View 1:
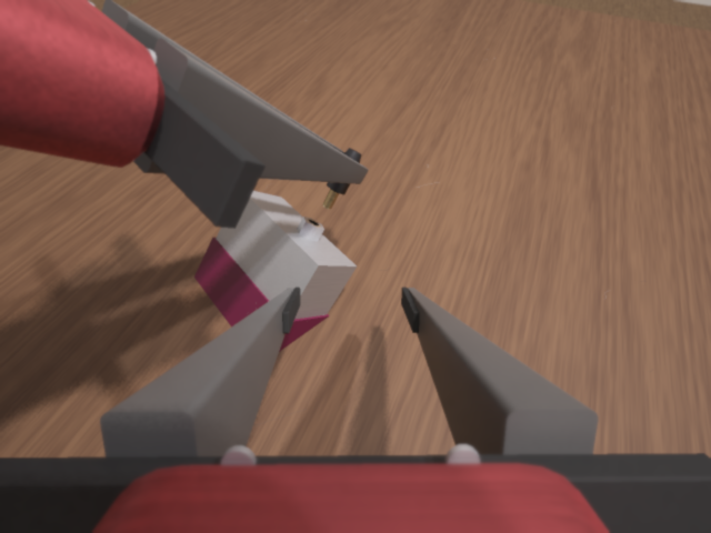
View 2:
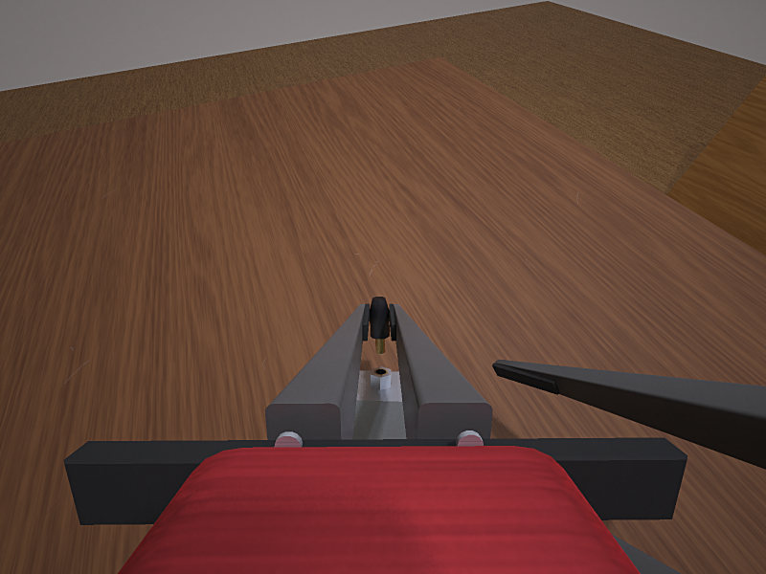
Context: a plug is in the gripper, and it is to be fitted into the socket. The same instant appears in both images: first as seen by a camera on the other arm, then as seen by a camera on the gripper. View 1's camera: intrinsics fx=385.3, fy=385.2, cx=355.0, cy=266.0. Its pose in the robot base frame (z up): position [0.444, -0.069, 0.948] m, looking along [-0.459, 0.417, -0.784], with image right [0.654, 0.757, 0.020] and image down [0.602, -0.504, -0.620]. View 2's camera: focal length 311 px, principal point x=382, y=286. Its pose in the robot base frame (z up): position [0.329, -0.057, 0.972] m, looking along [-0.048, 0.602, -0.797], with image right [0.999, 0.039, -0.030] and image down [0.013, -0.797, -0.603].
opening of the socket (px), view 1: x=313, y=223
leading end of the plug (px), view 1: x=326, y=207
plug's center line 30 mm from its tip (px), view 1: x=352, y=156
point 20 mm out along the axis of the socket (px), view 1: x=331, y=190
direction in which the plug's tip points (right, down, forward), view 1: [-0.47, 0.81, 0.34]
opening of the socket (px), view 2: x=380, y=371
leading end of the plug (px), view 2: x=380, y=353
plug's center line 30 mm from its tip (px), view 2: x=379, y=303
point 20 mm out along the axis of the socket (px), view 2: x=380, y=339
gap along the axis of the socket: 10.1 mm
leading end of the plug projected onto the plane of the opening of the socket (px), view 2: x=380, y=368
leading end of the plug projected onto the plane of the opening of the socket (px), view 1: x=317, y=223
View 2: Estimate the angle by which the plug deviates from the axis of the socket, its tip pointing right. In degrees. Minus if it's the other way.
2
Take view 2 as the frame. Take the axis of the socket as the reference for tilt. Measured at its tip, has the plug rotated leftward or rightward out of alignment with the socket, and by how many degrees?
Rightward, 2°
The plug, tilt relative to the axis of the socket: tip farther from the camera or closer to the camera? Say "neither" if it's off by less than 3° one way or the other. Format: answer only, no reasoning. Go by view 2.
neither
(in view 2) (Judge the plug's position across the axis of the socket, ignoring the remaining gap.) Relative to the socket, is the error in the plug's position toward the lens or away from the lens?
Away from the lens
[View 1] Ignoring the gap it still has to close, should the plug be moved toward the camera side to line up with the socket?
Yes
